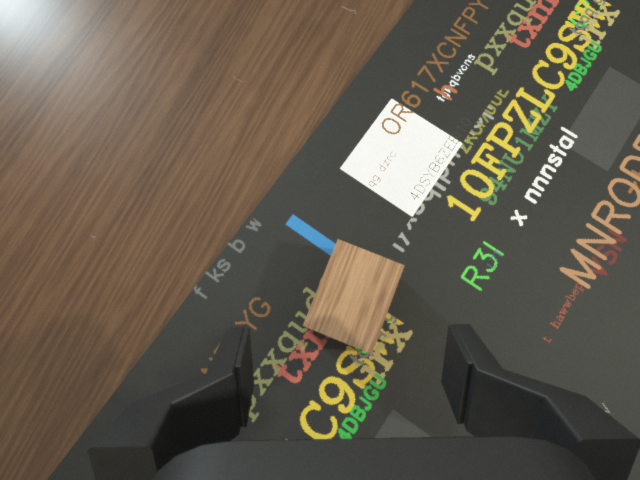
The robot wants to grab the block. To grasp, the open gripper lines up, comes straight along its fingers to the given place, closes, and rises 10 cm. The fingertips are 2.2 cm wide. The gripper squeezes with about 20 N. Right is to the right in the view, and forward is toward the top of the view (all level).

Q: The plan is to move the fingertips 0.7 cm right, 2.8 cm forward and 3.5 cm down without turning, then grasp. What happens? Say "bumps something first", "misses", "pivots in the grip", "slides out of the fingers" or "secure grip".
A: secure grip

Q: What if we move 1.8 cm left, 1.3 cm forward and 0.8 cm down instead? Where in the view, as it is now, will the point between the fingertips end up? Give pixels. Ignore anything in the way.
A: (293, 314)

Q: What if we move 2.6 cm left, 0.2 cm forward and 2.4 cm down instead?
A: (274, 346)

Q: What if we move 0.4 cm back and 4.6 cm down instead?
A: (340, 359)

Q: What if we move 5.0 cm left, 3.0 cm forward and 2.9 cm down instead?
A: (215, 271)
